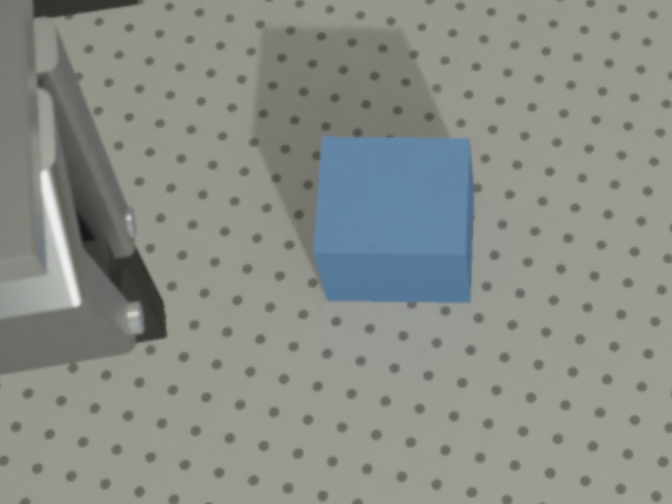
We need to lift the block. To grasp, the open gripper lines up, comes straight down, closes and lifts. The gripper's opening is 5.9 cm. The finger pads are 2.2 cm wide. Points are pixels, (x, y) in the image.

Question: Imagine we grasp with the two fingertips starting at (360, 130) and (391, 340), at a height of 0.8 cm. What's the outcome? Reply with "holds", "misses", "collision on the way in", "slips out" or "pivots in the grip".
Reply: holds
